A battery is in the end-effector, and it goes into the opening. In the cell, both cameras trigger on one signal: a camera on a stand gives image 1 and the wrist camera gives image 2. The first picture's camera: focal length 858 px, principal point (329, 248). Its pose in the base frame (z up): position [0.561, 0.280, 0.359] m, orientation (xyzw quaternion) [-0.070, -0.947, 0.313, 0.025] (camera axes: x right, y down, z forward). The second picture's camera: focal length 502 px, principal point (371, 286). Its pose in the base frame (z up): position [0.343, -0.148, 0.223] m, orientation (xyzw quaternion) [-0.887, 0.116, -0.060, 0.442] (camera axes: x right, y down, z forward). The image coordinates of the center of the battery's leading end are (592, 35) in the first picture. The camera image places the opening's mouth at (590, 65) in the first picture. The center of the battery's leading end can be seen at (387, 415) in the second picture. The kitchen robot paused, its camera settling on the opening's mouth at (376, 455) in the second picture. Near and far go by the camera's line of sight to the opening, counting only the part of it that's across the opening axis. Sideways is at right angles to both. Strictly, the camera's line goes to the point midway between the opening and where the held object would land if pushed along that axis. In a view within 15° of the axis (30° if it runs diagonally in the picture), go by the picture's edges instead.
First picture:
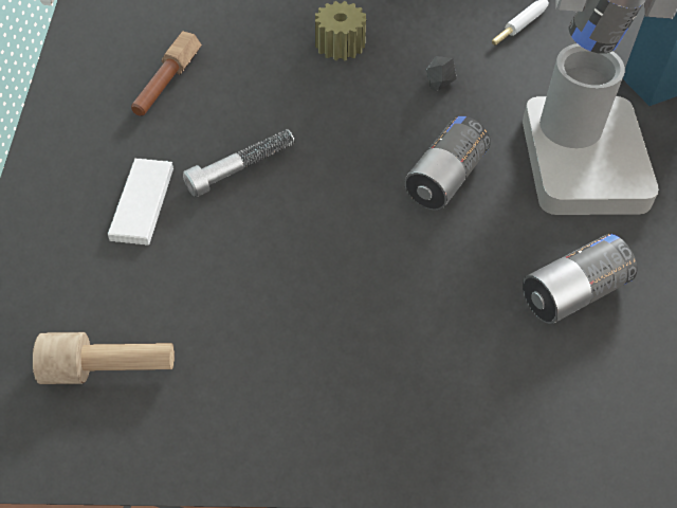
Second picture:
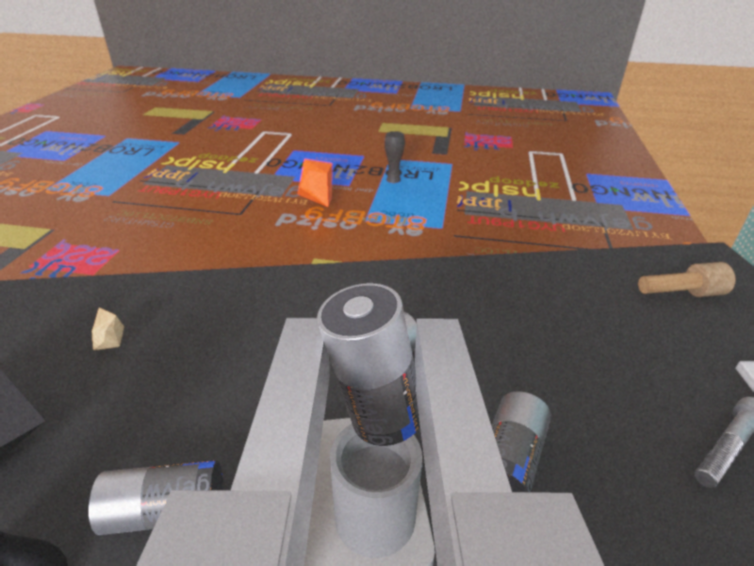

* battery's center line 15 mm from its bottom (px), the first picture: (606, 12)
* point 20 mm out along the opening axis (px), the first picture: (600, 34)
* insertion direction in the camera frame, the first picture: [0.00, 0.60, 0.80]
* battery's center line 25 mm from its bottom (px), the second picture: (374, 367)
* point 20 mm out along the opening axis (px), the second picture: (376, 421)
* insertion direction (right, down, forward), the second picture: [0.00, 0.80, 0.60]
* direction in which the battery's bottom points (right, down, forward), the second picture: [0.19, 0.79, 0.58]
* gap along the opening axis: 20.4 mm
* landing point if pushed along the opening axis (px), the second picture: (386, 450)
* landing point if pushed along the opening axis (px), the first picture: (583, 67)
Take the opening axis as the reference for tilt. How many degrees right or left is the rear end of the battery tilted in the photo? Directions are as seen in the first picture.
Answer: 11.1° right.
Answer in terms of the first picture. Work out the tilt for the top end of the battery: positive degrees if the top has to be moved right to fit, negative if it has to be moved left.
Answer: -11.1°
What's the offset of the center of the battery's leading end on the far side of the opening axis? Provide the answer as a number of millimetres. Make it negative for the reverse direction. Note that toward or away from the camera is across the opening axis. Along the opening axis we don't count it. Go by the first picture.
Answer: -3.1
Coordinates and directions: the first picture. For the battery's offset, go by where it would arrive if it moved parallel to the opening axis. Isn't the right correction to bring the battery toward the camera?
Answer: No
